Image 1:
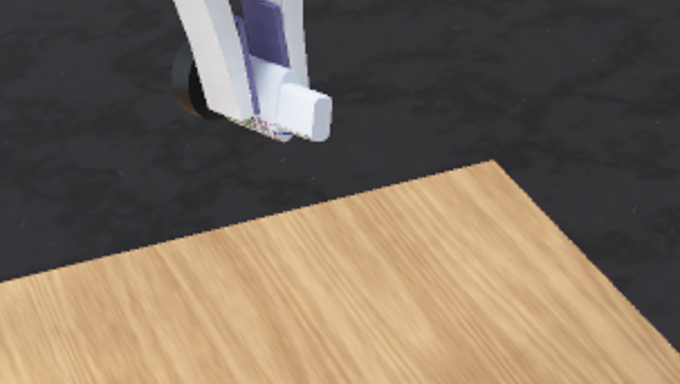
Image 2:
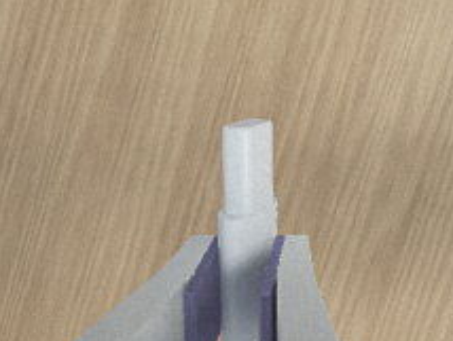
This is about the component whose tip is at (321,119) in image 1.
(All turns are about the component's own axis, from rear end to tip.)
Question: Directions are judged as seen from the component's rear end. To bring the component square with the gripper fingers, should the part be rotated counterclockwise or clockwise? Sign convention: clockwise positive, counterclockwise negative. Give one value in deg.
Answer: 17

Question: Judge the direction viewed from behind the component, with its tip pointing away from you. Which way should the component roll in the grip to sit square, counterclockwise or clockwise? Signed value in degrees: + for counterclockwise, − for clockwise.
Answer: -17
